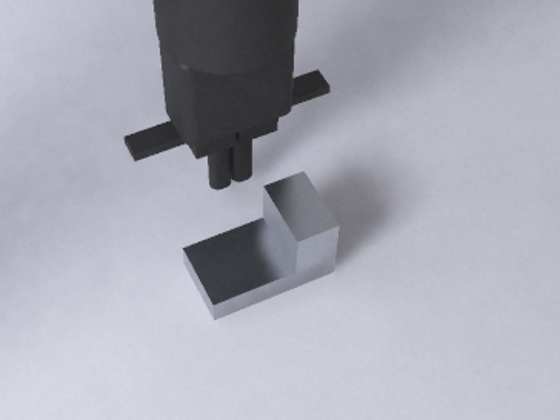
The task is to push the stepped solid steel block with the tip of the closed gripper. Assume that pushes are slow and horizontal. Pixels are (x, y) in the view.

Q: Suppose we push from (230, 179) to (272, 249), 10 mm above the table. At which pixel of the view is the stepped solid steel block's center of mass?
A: (274, 245)

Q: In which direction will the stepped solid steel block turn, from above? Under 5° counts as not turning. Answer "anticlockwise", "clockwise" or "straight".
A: straight
